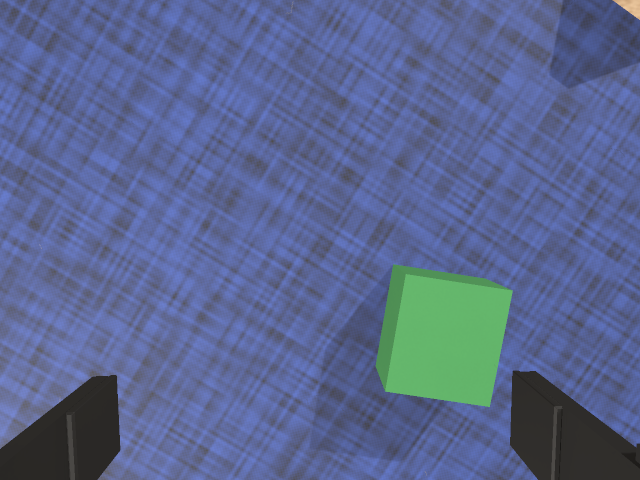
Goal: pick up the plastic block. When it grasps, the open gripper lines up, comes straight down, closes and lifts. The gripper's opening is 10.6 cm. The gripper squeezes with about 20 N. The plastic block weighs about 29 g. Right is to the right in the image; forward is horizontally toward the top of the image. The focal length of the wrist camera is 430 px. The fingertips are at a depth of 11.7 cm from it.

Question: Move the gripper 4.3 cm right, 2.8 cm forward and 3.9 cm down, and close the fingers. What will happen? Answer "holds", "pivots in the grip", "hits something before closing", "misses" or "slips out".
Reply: holds

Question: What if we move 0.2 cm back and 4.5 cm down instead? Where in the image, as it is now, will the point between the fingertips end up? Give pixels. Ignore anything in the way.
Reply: [315, 357]

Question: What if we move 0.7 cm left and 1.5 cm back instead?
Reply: [291, 463]

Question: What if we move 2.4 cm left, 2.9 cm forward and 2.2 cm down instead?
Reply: [239, 287]
